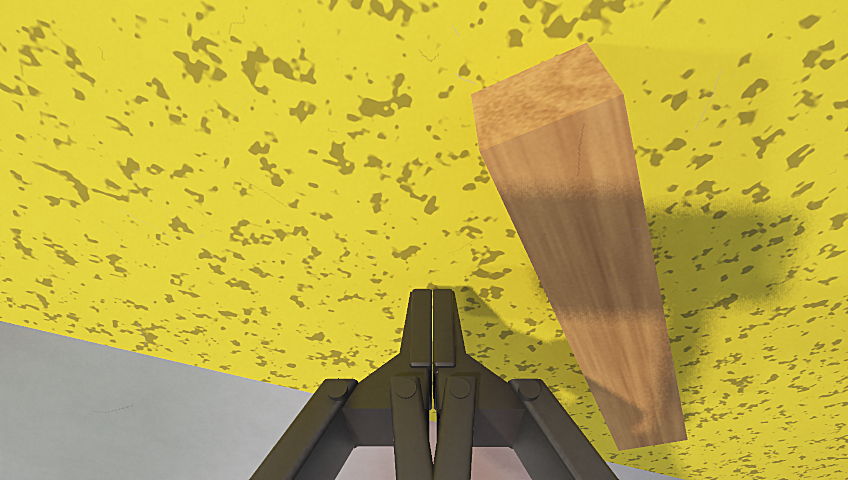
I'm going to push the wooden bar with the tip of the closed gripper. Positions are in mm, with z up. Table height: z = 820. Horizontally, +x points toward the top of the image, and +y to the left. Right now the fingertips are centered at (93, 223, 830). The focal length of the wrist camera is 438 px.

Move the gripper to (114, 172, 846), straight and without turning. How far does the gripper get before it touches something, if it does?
About 24 mm

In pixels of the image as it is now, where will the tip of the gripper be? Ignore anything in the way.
(660, 315)

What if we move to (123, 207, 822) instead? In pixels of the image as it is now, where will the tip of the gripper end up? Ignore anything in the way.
(497, 214)
